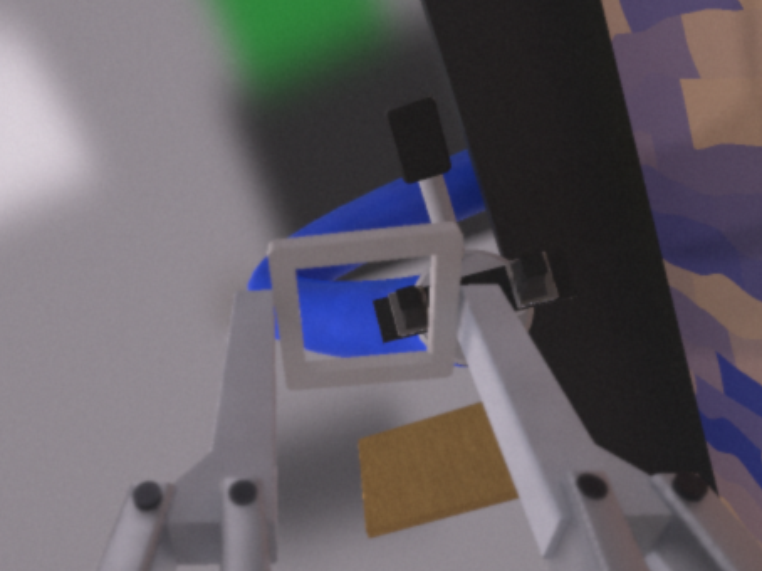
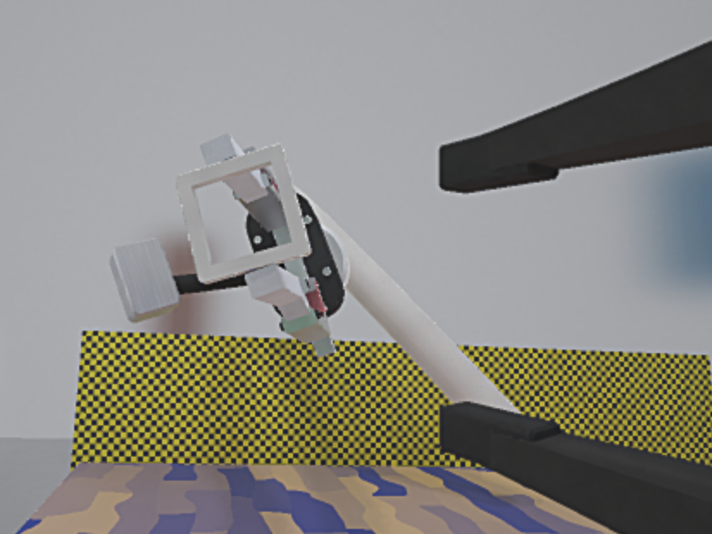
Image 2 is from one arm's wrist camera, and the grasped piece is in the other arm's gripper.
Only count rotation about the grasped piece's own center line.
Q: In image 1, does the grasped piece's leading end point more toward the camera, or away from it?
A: away
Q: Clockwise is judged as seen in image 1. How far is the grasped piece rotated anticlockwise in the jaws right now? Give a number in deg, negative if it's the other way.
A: 5
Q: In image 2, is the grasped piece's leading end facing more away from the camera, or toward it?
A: toward
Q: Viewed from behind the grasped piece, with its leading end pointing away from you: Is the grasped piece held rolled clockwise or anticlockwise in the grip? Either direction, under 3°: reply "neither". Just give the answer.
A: anticlockwise
